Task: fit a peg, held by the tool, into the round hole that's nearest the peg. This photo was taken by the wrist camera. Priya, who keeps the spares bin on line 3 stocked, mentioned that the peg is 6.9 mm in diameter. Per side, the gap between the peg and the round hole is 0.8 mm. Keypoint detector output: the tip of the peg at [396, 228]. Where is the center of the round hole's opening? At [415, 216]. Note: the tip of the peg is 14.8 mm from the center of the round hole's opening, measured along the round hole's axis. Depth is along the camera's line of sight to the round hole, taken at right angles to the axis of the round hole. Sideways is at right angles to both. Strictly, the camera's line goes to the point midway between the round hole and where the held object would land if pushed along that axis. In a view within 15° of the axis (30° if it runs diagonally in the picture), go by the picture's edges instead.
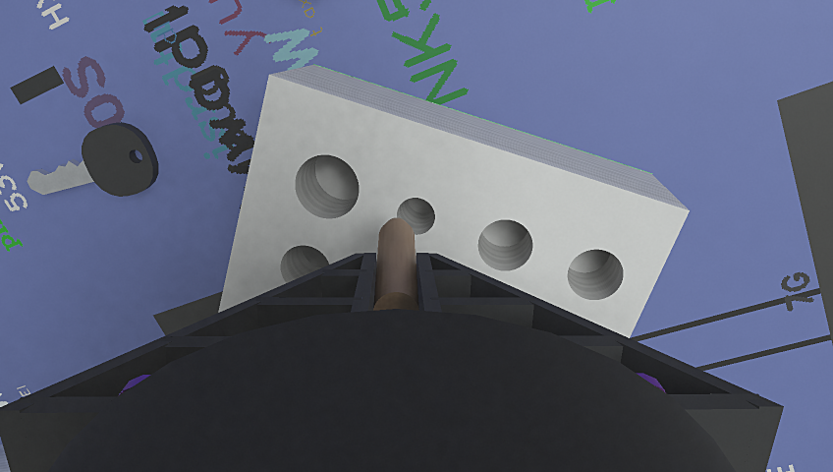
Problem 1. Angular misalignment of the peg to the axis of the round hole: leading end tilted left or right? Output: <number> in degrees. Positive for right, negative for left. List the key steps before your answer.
Leading end at [396, 228]
30 mm back along its center line: [396, 300]
If it were straight, that would be at [367, 287]
The difference has a component of 31.8 px right
At about 6.5 px/mm, that's 31.8 / 6.5 = 4.9 mm
Its back end leans asin(4.9 / 30) = 9° that way, so its leading end points left
So: -9
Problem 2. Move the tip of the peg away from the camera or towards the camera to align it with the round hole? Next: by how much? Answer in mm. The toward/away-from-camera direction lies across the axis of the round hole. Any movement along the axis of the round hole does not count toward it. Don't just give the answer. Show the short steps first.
Leading end at [396, 228], round hole at [415, 216]
Gap along the axis ≈ 14.8 mm
Pushed straight in, it lands at [406, 208]
Its miss has a component of 3.4 px towards the camera
Scale that way ≈ 4.34 px/mm
Offset = 3.4 / 4.34 = 0.8 mm
So: 0.8 mm away
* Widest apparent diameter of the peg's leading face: 24 px
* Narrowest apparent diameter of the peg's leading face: 22 px
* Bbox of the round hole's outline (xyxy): [396, 197, 435, 234]
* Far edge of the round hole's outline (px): [408, 232]
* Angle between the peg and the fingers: 0°
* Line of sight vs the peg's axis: 22°
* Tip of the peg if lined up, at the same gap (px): [406, 237]
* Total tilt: 9°
